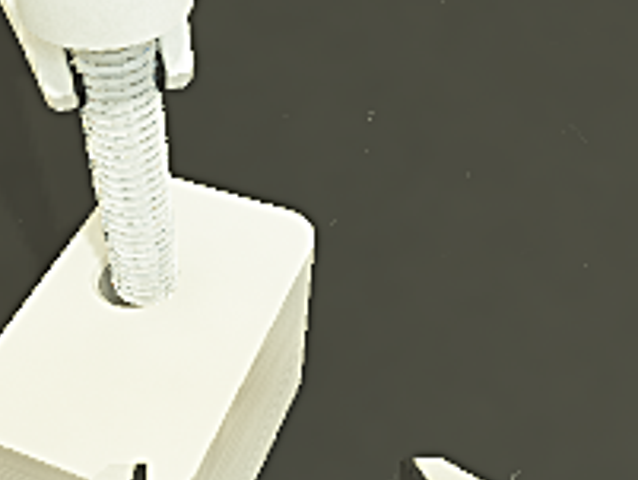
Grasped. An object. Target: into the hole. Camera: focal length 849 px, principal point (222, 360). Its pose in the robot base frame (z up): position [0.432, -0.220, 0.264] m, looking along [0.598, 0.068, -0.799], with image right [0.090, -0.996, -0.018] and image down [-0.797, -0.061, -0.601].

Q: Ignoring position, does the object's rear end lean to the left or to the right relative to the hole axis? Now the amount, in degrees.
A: 0 degrees
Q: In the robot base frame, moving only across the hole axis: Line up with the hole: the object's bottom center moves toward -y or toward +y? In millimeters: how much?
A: +y, 4.5 mm
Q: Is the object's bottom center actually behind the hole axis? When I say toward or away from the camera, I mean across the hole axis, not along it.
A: no
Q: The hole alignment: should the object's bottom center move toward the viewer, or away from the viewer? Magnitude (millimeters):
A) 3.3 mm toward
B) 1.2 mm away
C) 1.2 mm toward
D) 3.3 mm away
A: D
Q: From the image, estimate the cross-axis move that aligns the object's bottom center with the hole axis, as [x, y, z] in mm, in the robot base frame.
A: [2.3, 4.5, 0.0]
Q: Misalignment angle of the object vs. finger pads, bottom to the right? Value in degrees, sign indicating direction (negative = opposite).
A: 0
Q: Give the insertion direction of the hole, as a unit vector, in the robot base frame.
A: [0.00, 0.00, -1.00]
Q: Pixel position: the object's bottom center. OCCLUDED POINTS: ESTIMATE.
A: (146, 281)
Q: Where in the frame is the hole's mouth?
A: (132, 276)
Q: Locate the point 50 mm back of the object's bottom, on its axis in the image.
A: (127, 150)
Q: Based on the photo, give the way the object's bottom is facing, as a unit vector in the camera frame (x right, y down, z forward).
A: [0.02, 0.59, 0.81]
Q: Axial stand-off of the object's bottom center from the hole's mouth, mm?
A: 0.3 mm
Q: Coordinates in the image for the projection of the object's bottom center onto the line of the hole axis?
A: (132, 275)
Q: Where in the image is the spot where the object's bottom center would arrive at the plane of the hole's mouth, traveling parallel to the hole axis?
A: (146, 282)
